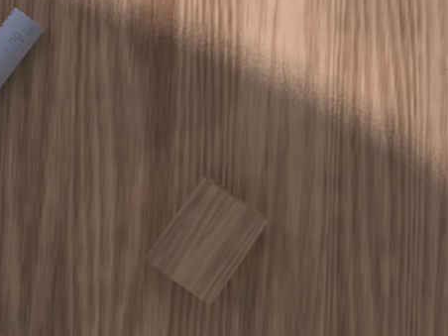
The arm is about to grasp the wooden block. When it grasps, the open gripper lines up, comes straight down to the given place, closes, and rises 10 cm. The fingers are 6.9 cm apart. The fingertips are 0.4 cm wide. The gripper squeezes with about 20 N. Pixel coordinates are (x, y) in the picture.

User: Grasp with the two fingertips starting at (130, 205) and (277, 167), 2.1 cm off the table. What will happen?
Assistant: It slips out as the fingers close.
